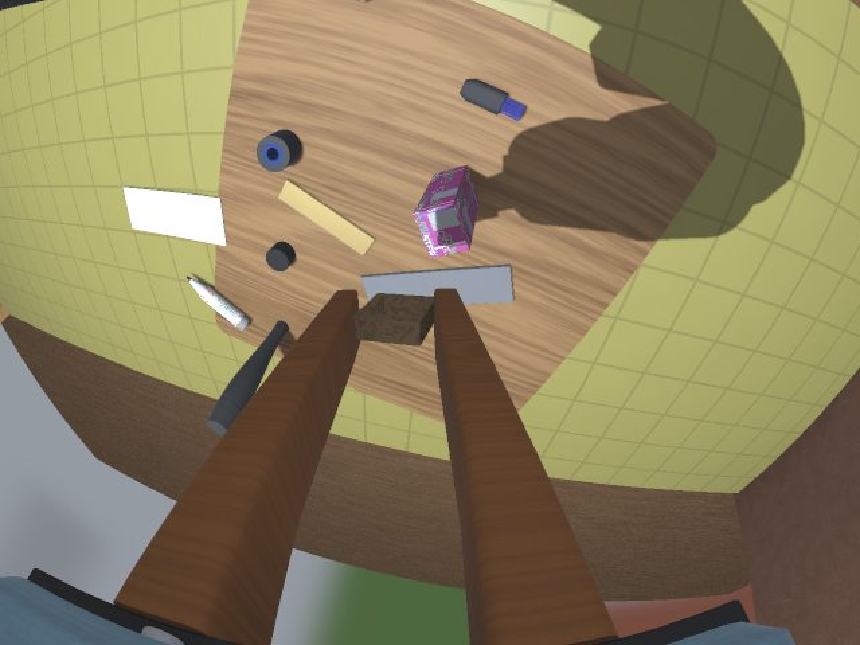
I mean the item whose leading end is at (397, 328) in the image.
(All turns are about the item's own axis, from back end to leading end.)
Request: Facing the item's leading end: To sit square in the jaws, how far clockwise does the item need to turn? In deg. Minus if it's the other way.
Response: 16
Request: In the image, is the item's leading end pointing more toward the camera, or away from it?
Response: Away
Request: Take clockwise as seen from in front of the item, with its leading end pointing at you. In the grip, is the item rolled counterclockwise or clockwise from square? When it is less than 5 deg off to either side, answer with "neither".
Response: Counterclockwise
